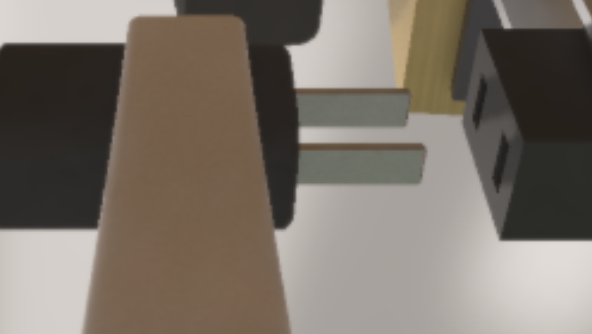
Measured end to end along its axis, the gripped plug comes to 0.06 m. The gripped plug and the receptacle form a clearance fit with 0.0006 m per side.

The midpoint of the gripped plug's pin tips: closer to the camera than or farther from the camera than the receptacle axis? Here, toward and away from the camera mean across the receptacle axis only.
farther
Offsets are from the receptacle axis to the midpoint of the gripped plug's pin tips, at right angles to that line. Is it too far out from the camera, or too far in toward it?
Too far out from the camera, 9.7 mm.
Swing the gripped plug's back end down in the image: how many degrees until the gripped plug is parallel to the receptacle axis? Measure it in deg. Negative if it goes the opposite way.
0
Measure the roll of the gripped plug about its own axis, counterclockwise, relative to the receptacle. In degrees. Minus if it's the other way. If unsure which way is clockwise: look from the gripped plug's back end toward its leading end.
0
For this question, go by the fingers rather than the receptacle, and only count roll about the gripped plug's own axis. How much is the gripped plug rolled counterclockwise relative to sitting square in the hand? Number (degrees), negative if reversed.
0
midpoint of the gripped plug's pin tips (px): (415, 135)
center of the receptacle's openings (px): (489, 131)
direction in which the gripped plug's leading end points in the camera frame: [1.00, 0.00, 0.00]
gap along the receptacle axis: 7.8 mm
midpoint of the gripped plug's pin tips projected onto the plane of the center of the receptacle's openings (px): (470, 135)
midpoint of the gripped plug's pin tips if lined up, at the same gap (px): (431, 131)
